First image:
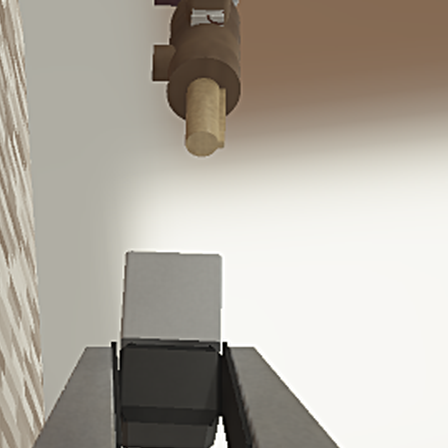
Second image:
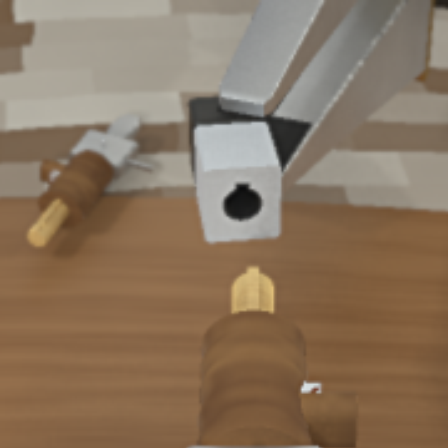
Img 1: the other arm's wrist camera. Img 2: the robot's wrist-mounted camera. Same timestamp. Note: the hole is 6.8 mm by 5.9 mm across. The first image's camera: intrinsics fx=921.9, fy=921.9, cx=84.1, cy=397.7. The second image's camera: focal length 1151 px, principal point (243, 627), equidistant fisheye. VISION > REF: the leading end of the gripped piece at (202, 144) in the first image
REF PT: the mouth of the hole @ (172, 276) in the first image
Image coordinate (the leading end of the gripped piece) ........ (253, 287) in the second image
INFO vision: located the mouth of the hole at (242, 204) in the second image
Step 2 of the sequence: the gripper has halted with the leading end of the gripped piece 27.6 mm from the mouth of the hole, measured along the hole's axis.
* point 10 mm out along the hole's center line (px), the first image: (174, 221)
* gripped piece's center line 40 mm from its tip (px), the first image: (205, 1)
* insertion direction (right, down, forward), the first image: [-0.07, 0.89, -0.44]
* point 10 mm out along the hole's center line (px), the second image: (251, 239)
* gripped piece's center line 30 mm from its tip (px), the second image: (254, 437)
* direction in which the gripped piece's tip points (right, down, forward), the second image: [0.00, -0.80, 0.60]
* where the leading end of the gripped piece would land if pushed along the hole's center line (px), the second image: (228, 183)
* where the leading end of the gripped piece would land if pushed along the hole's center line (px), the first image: (199, 285)

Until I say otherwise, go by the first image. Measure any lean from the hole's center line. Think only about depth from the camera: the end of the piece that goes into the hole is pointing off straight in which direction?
Toward the camera

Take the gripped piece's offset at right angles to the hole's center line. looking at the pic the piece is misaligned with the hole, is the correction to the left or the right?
to the left

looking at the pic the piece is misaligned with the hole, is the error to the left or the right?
to the right

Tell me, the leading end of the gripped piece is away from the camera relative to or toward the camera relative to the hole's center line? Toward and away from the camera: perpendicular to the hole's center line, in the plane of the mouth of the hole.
away
